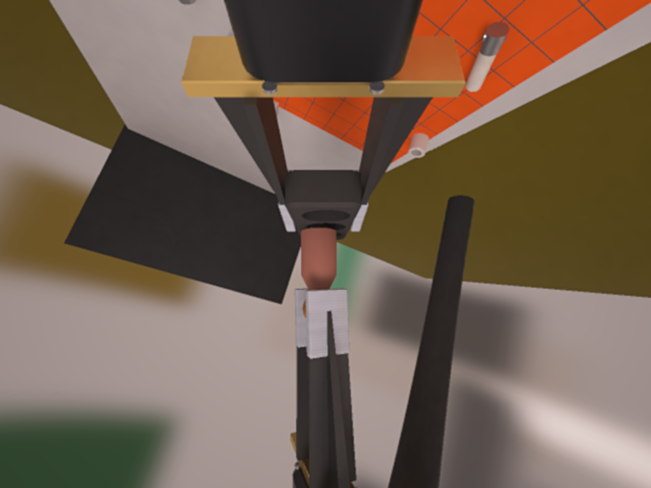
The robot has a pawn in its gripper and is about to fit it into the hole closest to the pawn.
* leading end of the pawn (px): [318, 231]
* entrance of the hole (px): [325, 227]
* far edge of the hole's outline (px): [325, 230]
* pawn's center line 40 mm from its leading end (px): [319, 288]
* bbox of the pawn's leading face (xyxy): [302, 227, 335, 234]
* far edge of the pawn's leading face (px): [319, 234]
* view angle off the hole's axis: 79 degrees
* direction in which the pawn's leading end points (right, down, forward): [-0.01, -0.99, 0.15]
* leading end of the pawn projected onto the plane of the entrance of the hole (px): [318, 227]

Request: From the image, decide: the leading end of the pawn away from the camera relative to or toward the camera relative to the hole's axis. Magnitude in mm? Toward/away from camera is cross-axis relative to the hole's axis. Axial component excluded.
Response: Unclear from this view: probably between 10.0 mm toward and 5.0 mm away. I'd look again from closer, or from another side.
